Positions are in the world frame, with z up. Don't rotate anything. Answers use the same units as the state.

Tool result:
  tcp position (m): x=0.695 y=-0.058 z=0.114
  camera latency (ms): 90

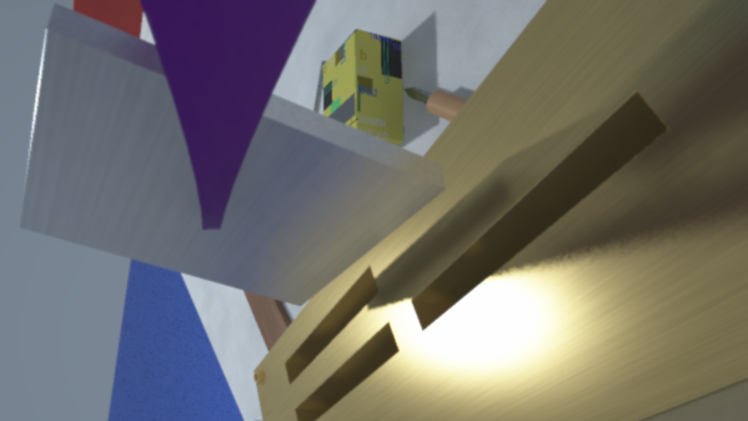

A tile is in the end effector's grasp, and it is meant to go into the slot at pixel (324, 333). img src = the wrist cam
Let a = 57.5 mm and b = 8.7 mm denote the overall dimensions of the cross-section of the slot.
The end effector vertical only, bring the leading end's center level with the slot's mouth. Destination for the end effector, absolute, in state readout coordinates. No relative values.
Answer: x=0.695 y=-0.058 z=0.103
